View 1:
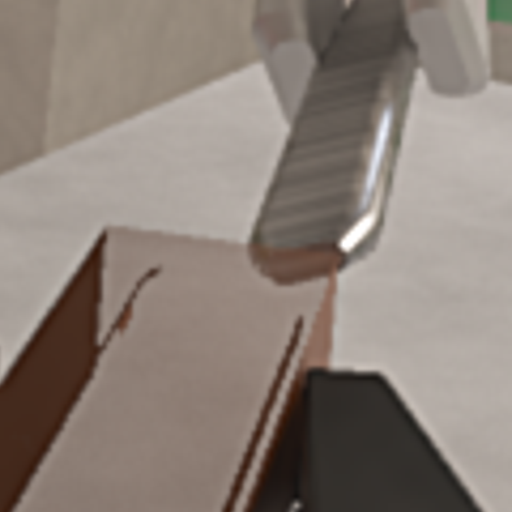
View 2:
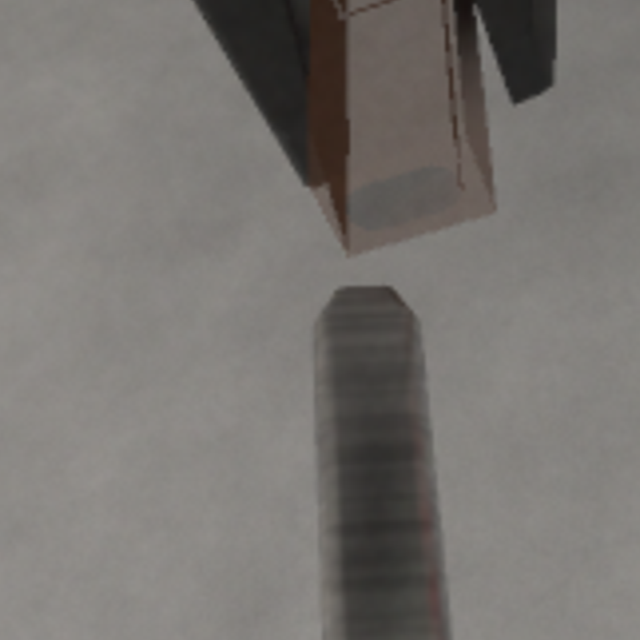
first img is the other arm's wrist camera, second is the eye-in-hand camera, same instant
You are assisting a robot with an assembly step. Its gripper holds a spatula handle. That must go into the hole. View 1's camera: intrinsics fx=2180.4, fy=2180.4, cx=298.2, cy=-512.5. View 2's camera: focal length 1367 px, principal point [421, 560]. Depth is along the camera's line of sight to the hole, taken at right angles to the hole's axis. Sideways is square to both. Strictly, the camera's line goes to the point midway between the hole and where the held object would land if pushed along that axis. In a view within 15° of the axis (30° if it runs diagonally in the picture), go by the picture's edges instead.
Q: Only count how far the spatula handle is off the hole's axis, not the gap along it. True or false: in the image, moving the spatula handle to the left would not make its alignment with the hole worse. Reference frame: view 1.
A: True

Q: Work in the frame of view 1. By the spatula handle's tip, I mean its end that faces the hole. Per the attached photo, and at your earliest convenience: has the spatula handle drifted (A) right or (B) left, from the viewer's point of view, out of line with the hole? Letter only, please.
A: A

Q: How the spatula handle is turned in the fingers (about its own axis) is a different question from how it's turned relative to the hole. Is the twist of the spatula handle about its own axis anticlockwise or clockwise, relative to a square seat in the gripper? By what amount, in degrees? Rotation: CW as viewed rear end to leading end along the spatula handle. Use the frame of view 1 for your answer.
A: 0°

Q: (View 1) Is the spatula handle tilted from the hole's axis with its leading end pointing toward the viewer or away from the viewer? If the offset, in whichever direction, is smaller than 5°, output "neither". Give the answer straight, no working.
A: neither

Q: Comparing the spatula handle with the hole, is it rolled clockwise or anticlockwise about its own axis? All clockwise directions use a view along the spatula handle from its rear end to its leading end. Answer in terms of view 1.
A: clockwise

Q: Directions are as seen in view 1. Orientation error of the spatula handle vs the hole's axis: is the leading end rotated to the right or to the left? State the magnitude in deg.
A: right, 2°
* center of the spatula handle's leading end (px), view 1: [306, 263]
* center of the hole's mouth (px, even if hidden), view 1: [216, 313]
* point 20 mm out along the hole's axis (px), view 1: [271, 201]
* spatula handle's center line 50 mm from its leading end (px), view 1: [372, 44]
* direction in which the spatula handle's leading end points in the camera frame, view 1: [-0.12, 0.03, -0.99]
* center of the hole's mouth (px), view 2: [403, 198]
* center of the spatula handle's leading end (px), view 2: [364, 296]
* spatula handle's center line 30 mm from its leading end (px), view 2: [383, 583]
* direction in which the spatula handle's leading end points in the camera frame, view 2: [-0.07, -0.81, 0.59]
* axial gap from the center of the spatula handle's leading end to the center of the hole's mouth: 10.3 mm
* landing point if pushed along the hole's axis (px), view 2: [362, 214]
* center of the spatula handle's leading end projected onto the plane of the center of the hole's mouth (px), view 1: [281, 326]

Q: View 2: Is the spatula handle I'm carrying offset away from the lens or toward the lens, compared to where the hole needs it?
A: It's offset away from the lens.

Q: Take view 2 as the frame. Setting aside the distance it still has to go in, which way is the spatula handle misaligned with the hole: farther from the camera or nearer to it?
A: Farther
